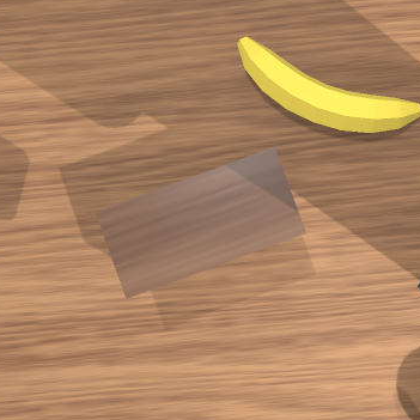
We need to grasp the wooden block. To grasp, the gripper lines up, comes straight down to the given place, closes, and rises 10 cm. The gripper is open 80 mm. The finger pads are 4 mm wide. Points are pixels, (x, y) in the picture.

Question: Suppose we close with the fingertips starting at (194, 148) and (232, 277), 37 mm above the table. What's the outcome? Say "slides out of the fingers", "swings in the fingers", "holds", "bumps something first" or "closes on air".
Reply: holds
